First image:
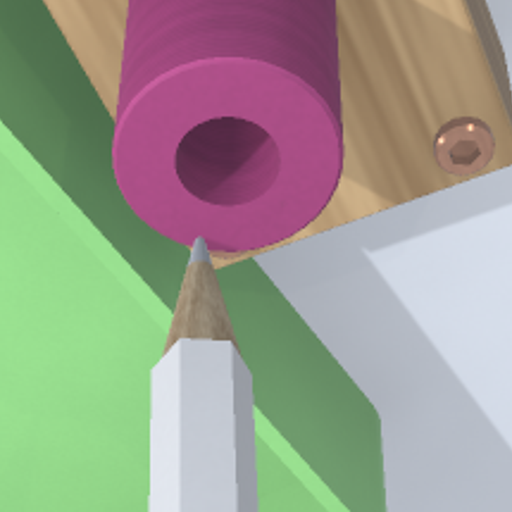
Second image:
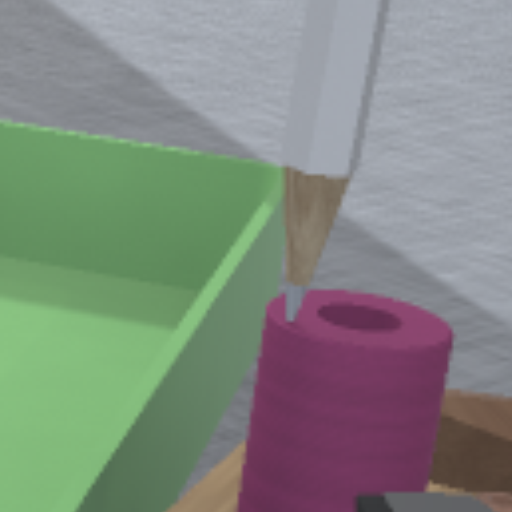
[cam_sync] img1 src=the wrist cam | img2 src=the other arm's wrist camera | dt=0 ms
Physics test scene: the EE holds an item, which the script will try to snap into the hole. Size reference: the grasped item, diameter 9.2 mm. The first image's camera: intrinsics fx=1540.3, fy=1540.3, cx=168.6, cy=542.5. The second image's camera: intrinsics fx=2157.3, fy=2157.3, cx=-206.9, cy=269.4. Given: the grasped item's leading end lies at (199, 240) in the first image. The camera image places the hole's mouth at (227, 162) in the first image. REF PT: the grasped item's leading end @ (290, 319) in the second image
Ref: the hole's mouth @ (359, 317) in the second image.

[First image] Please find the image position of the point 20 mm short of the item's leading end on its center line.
(201, 380)

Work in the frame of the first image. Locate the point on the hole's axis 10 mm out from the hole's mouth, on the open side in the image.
(225, 228)

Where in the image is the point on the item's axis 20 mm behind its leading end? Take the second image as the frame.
(320, 156)

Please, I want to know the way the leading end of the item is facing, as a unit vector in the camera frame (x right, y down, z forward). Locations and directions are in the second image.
[-0.09, 0.94, 0.33]

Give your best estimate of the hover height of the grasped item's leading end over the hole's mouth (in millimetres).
0

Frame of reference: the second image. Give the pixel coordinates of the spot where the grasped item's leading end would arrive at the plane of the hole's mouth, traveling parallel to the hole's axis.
(290, 321)

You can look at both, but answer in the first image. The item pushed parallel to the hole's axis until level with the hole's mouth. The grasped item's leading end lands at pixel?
(199, 239)

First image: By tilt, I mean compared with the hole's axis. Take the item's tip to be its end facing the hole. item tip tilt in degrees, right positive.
-2

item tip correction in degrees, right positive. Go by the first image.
2

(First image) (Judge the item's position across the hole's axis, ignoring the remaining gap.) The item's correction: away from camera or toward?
Toward the camera.

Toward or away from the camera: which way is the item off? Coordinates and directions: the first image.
Away from the camera

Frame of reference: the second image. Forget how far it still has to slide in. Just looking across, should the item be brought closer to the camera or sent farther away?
farther away

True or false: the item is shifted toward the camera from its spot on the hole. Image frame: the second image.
True
